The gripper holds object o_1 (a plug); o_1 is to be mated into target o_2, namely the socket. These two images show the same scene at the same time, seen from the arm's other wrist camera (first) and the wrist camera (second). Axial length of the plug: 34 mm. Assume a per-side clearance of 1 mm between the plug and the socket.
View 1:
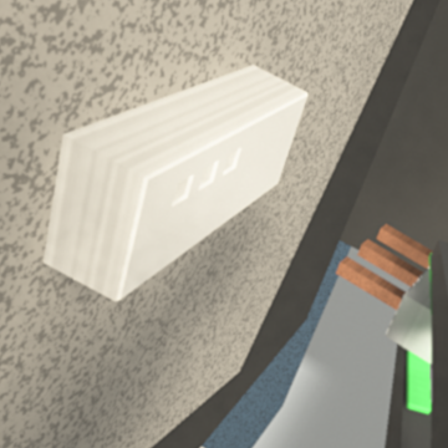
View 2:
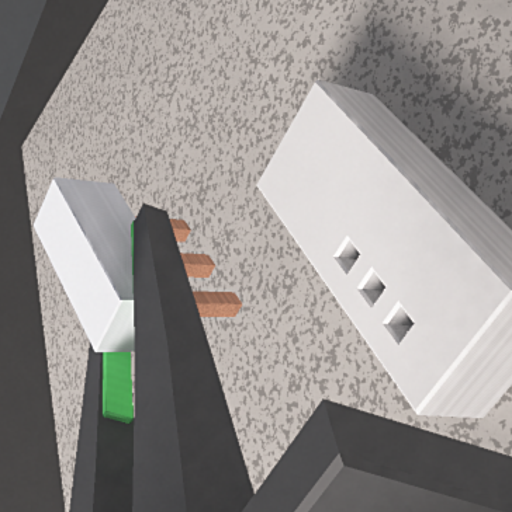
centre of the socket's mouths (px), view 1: (208, 175)
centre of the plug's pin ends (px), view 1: (362, 247)
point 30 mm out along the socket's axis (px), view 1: (308, 227)
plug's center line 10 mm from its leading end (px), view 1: (394, 266)
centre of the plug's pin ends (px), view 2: (208, 266)
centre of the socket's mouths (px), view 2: (371, 287)
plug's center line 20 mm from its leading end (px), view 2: (130, 262)
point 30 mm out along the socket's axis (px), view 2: (270, 273)
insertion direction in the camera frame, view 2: [0.88, 0.16, 0.46]
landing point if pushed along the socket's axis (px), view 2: (365, 287)
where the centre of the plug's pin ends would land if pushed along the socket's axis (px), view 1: (213, 169)
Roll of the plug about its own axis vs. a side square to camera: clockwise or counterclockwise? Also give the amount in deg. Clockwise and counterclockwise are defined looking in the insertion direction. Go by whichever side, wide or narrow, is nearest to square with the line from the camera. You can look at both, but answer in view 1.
32.4° counterclockwise
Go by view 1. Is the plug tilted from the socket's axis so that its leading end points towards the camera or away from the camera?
away
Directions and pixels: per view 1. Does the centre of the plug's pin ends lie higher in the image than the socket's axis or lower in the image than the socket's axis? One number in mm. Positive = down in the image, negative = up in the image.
-2.0
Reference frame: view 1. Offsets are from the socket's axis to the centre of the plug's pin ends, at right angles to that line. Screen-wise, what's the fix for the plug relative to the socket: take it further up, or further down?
Take it further down on the screen.
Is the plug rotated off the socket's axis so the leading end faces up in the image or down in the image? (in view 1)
up
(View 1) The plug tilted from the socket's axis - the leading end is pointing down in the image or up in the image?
up
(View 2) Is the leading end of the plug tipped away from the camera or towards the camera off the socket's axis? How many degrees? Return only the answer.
4.9° away
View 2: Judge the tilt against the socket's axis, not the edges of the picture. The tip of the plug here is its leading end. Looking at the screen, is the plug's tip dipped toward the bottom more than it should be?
No
